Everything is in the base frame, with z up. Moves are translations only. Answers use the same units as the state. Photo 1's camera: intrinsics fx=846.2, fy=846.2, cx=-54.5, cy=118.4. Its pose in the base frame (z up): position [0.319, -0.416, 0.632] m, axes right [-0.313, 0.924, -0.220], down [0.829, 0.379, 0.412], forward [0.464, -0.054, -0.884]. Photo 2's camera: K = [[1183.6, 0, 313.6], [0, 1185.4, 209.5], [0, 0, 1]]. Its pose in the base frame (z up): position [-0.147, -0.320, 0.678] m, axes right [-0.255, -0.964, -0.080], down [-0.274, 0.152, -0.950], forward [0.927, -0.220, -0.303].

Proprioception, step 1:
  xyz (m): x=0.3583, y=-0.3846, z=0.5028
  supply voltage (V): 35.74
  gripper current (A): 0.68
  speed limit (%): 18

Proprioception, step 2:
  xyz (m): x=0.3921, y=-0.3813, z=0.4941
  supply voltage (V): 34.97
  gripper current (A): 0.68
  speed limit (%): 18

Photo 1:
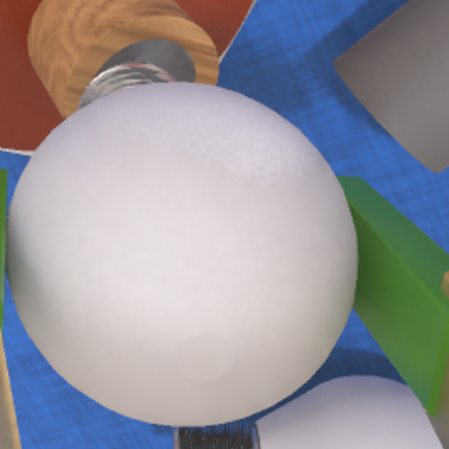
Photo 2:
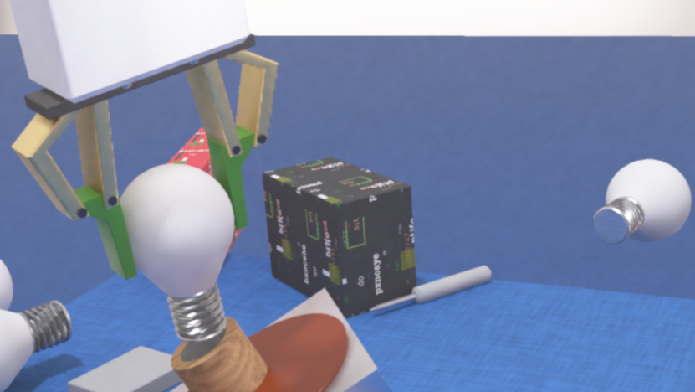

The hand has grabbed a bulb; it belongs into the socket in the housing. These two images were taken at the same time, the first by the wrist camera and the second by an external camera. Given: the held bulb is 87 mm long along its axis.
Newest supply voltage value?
34.97 V
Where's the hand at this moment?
x=0.3921, y=-0.3813, z=0.4941
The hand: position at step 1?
x=0.3583, y=-0.3846, z=0.5028
